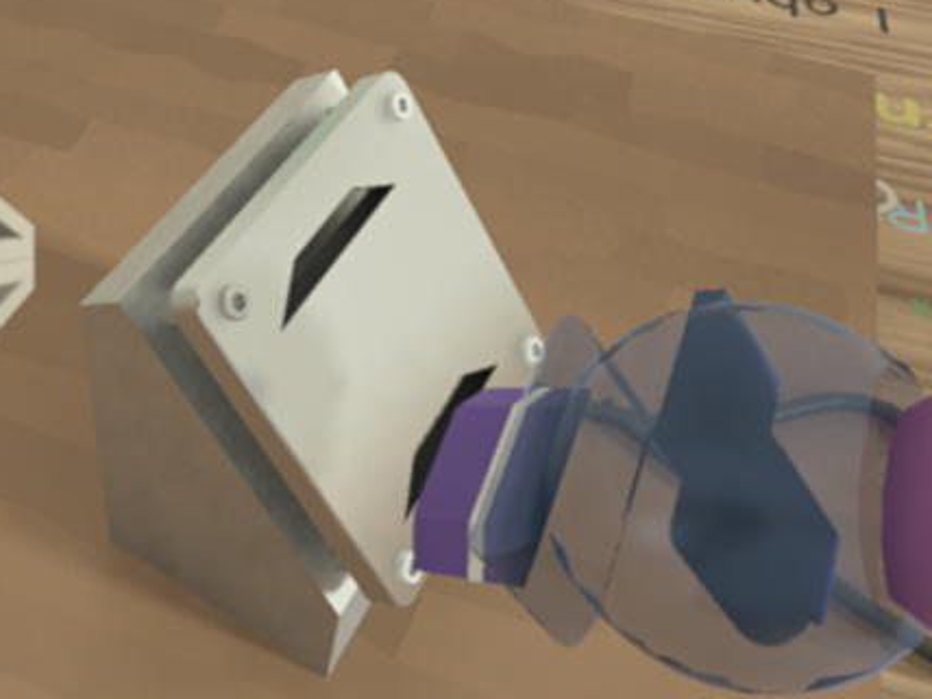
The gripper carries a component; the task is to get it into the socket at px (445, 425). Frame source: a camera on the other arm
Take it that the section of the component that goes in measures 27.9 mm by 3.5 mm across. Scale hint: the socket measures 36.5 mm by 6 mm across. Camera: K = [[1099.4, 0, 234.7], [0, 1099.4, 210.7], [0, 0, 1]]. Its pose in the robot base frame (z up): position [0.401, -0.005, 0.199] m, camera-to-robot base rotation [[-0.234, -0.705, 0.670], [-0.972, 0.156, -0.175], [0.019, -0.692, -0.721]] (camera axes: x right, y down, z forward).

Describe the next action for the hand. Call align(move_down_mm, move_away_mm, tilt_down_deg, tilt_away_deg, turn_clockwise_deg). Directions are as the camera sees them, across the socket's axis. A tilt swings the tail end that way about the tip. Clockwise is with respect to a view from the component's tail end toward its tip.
align(-5.8, 29.7, 0, 0, 10)

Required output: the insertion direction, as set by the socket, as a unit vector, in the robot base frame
[0.57, 0.54, -0.62]

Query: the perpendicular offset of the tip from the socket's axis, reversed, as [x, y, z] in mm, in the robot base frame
[9.0, -25.2, -14.0]

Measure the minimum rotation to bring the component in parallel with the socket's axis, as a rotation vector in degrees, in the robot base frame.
[0, 0, 0]

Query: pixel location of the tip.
x=442, y=466

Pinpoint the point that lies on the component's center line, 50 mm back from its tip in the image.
x=859, y=497

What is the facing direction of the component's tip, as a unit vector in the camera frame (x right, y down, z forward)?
[-0.67, 0.11, 0.73]

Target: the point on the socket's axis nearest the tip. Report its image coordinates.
x=564, y=430

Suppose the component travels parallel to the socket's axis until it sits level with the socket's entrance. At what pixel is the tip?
x=320, y=457

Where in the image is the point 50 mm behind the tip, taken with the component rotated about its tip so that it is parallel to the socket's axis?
x=859, y=497
